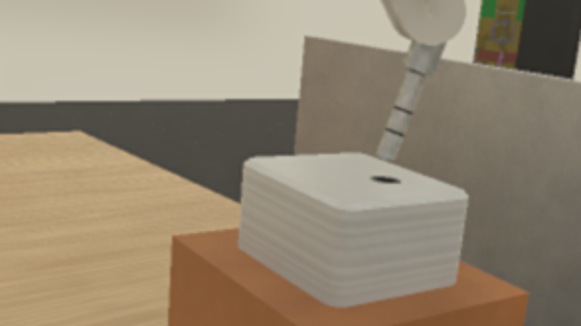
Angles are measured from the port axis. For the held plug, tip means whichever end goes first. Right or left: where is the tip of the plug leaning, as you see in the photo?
left
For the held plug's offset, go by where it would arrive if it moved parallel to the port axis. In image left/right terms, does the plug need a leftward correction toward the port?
No
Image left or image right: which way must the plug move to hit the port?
Image right
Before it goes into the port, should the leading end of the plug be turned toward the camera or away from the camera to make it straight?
away
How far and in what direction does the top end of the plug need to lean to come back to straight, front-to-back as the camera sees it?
8.4° toward the camera
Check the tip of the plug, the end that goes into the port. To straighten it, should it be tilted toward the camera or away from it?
Away from it
